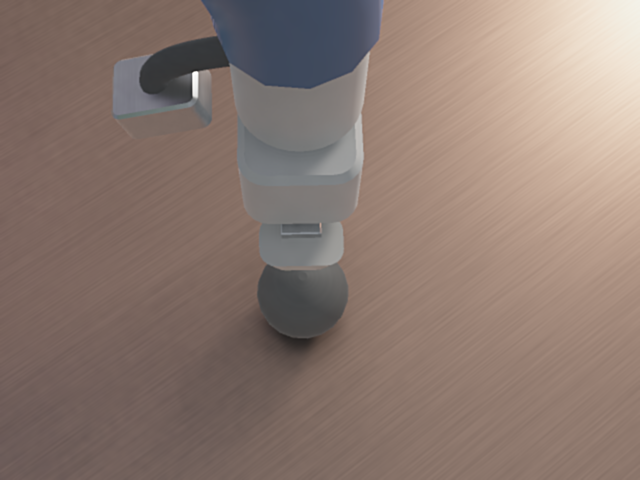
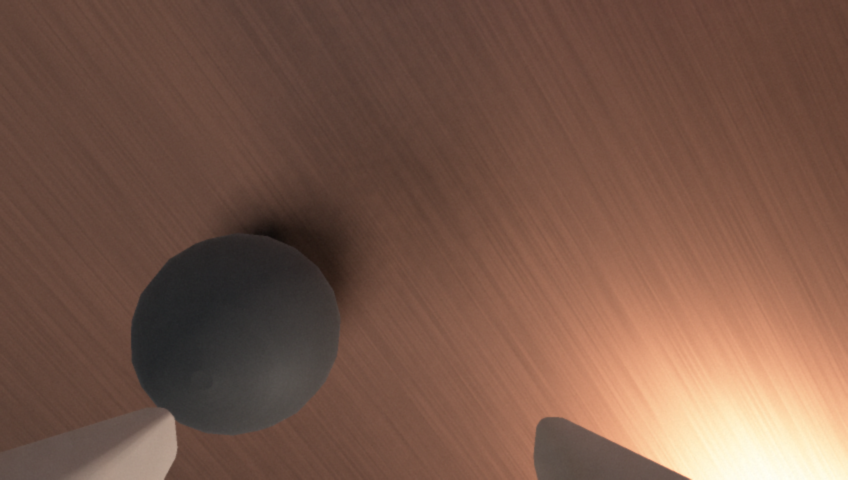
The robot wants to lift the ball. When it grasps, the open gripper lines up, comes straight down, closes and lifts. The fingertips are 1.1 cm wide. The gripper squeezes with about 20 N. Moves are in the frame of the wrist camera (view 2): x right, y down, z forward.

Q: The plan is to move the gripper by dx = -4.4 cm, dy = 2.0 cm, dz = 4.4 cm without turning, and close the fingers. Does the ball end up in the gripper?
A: No

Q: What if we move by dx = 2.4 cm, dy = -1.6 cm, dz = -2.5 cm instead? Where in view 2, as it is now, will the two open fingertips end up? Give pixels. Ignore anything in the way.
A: [261, 388] and [739, 400]

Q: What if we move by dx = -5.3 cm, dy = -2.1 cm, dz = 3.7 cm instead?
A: [42, 299] and [304, 306]

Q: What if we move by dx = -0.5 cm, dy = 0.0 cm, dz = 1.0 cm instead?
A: [174, 416] and [501, 423]

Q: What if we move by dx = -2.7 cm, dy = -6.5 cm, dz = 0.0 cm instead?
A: [34, 95] and [395, 107]

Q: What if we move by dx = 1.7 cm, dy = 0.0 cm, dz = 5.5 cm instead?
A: [321, 363] and [551, 369]

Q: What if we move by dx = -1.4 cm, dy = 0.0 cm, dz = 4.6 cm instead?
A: [206, 371] and [451, 377]
